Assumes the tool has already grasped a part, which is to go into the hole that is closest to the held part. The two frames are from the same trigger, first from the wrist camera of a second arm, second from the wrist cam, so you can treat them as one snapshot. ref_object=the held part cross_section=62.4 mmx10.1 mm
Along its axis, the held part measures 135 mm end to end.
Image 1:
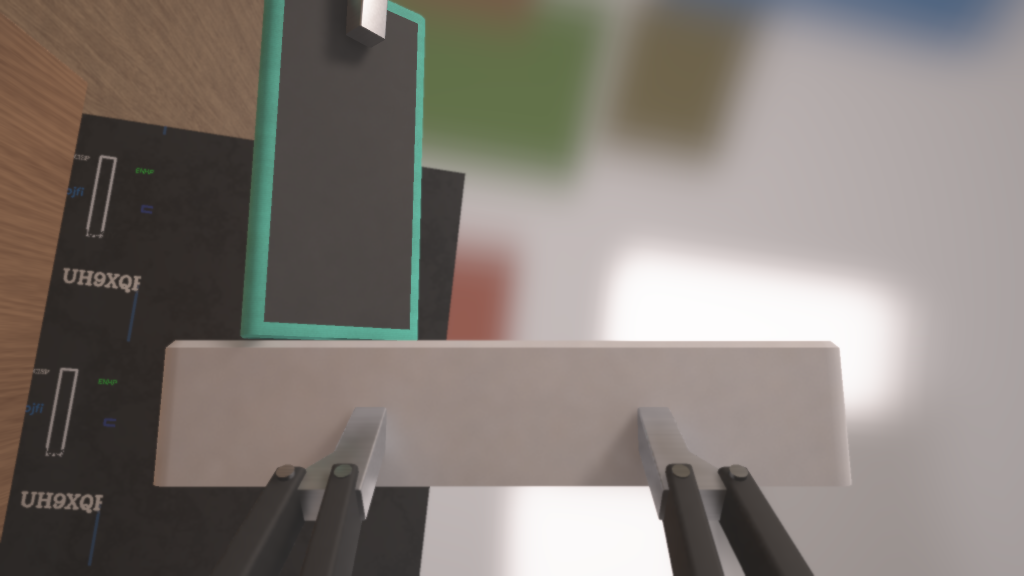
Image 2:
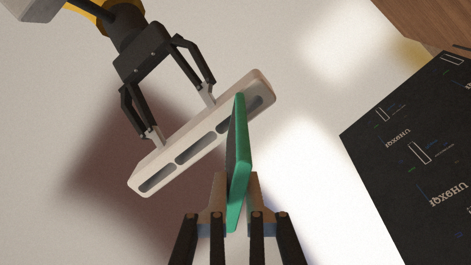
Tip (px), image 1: (336, 341)
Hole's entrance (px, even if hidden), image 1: (321, 343)
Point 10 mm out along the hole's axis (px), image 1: (322, 314)
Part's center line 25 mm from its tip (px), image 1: (339, 271)
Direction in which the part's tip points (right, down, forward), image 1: [0.00, 0.99, -0.15]
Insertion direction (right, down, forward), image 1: [0.00, 0.99, -0.15]
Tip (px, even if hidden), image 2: (235, 118)
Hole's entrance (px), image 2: (238, 115)
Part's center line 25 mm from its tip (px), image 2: (235, 127)
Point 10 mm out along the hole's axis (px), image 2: (238, 118)
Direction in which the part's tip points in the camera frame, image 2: [-0.01, -0.45, 0.89]
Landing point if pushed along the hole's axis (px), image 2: (235, 118)
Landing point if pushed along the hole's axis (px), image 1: (336, 343)
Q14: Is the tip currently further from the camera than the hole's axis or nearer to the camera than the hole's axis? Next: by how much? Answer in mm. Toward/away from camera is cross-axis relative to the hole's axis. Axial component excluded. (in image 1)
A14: 2 mm nearer
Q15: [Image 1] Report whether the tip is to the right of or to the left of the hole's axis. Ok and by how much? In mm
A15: 5 mm right
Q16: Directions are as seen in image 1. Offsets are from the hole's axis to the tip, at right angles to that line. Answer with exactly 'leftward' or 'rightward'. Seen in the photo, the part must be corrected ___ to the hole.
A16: leftward
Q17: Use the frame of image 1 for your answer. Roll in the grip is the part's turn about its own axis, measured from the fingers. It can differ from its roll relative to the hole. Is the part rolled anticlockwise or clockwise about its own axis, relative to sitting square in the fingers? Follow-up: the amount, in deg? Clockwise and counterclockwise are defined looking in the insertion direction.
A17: 12° clockwise
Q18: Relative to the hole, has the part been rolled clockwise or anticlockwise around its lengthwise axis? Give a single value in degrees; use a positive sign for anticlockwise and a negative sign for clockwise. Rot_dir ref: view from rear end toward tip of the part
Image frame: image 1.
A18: 39
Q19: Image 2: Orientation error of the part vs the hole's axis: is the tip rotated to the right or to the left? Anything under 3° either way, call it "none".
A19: none
